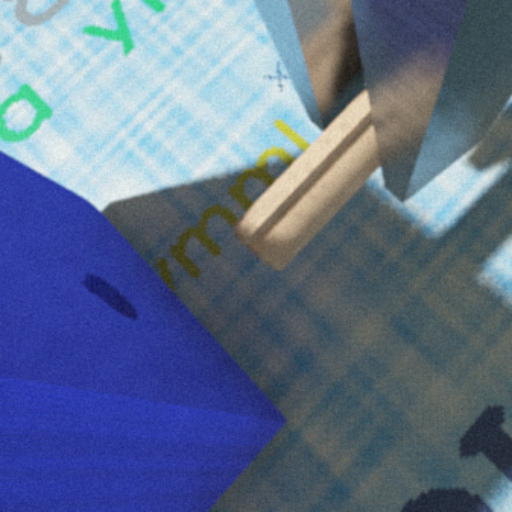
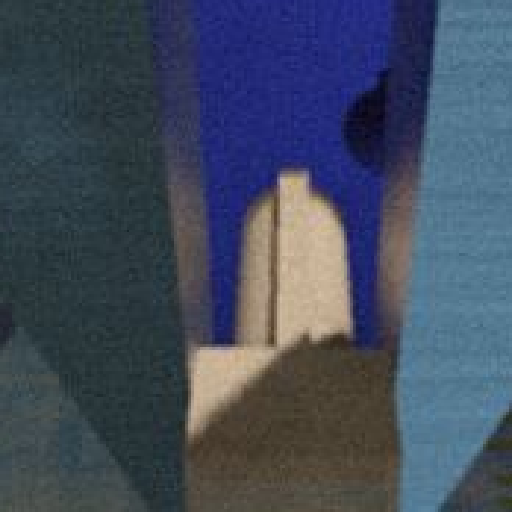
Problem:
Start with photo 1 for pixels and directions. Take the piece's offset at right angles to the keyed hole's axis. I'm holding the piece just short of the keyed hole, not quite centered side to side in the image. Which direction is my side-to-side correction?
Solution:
Leftward.

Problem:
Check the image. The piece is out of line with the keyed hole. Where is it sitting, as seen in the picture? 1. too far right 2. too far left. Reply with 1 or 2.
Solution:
1

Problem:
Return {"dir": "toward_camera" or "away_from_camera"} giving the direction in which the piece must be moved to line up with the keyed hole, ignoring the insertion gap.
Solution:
{"dir": "away_from_camera"}

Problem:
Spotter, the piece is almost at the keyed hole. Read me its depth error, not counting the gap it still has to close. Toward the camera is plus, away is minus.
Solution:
+3.5 mm

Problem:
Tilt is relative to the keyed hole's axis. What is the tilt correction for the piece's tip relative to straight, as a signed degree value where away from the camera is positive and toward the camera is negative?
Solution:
-4°

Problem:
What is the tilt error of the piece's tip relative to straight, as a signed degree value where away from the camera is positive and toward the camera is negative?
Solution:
+4°
